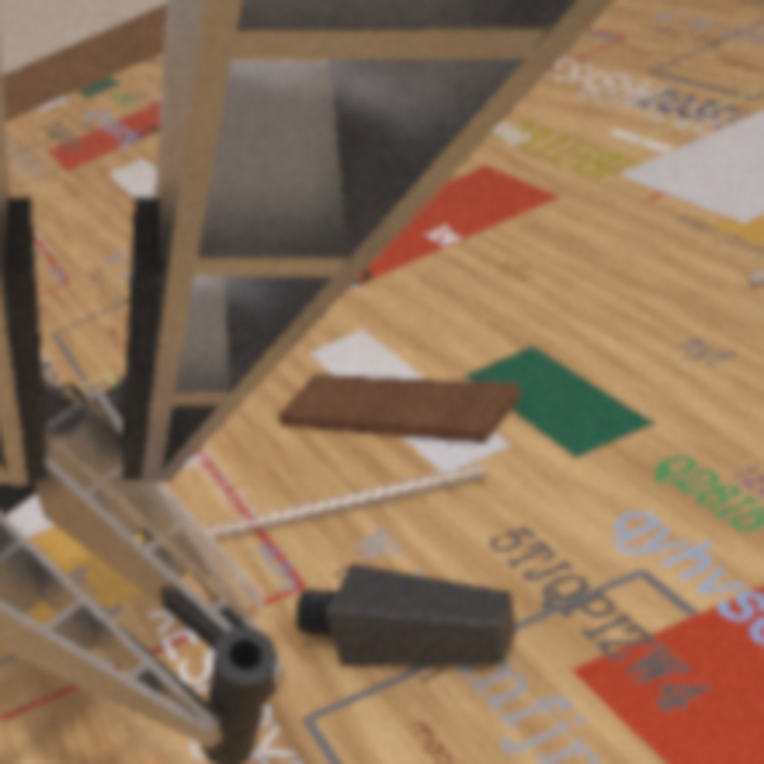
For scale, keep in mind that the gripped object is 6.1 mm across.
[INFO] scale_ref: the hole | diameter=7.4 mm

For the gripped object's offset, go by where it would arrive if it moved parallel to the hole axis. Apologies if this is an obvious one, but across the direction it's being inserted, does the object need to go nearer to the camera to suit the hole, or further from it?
further
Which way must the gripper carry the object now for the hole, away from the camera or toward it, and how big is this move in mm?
Away from the camera, 3.1 mm.
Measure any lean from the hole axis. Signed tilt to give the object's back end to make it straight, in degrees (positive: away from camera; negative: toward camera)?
+17°
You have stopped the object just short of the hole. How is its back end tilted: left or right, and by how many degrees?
Left, 12°
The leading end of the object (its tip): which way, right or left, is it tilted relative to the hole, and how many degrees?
Right, 12°
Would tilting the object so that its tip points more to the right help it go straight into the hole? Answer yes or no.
no
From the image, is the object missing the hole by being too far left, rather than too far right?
Yes
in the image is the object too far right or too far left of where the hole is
too far left
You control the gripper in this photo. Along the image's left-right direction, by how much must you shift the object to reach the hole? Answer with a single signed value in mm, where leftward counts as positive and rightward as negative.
-1.2 mm
